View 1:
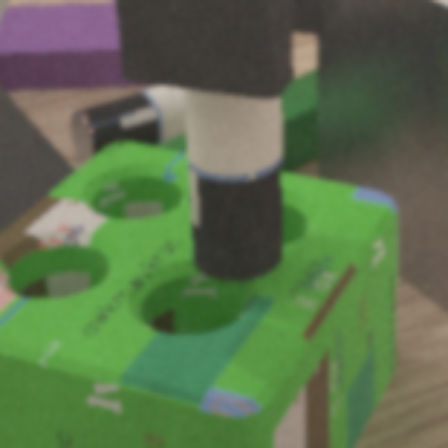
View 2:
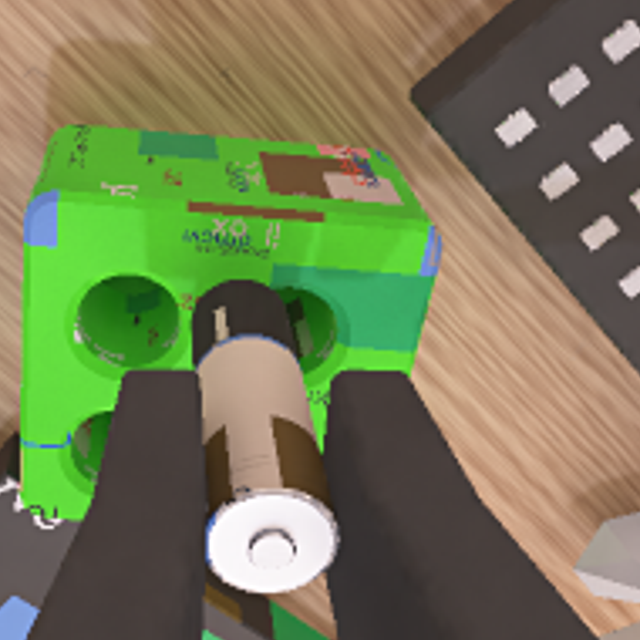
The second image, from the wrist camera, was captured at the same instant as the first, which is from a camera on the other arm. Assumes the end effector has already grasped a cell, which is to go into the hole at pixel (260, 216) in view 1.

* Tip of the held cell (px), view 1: [238, 257]
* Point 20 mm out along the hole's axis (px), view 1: [258, 109]
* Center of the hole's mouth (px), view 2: [128, 327]
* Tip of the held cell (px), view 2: [239, 321]
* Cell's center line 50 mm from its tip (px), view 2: [270, 544]
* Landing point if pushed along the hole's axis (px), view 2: [237, 313]
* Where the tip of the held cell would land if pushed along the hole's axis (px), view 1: [238, 272]

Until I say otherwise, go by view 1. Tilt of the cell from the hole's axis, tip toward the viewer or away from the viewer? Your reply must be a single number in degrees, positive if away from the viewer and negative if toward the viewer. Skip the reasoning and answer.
0

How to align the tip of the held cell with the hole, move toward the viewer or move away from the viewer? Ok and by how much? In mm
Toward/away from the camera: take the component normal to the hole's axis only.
Away, 16.3 mm

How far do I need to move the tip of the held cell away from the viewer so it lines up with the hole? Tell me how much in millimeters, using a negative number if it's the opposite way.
+16.3

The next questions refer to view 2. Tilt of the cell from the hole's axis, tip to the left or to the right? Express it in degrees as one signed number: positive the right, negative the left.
0
